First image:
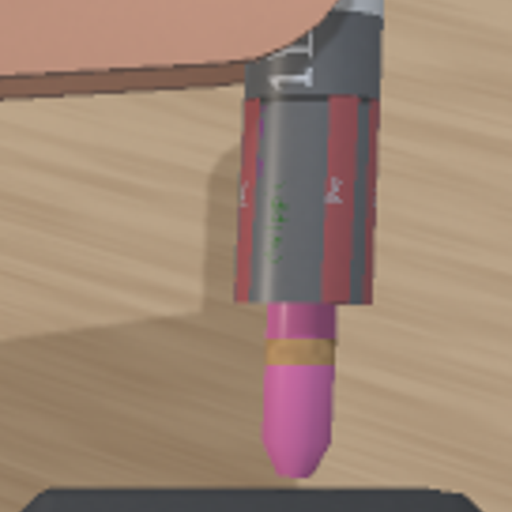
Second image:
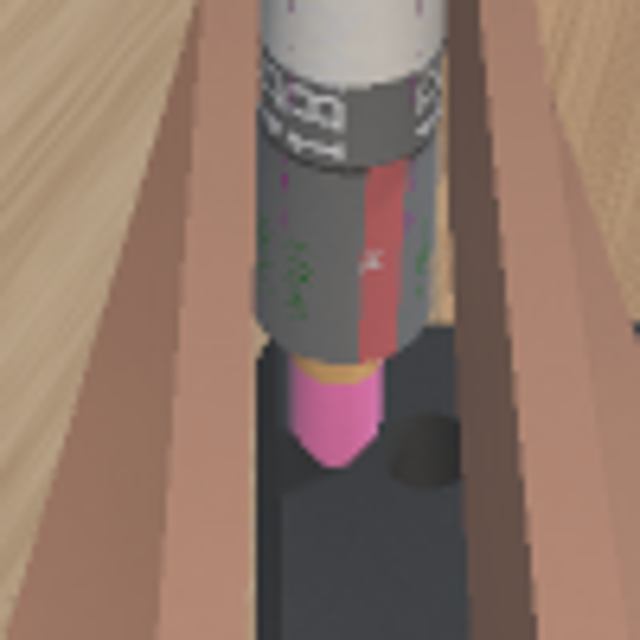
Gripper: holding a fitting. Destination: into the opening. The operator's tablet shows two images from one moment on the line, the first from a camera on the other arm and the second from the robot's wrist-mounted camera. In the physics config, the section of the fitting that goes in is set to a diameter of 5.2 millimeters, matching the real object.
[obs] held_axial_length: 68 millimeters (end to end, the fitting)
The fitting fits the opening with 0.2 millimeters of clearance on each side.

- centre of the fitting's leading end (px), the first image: (294, 475)
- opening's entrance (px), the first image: (306, 489)
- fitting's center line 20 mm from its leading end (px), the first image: (306, 204)
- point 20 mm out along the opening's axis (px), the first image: (311, 209)
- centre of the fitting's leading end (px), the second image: (333, 448)
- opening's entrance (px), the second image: (426, 450)
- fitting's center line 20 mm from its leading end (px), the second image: (343, 200)
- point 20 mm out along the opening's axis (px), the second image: (419, 209)
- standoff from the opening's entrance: 0.9 mm
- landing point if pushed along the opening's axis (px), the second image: (333, 458)
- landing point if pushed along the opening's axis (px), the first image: (294, 487)
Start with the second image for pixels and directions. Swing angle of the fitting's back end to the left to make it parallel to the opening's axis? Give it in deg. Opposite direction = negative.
4
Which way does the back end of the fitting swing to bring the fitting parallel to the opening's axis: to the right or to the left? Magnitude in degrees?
4° left
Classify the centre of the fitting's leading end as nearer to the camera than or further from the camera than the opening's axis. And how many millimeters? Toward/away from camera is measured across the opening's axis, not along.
0.4 mm nearer
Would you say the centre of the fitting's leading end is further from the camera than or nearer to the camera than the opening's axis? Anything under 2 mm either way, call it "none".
none
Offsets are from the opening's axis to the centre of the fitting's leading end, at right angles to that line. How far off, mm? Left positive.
5.5 mm
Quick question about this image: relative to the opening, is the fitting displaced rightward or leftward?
It's displaced leftward.
